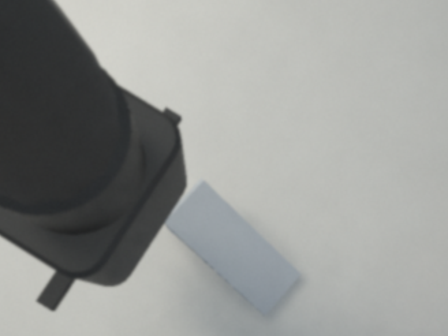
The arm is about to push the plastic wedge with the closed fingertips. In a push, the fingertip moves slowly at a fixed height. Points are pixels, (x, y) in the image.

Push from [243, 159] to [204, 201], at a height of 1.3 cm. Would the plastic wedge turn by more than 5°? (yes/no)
yes
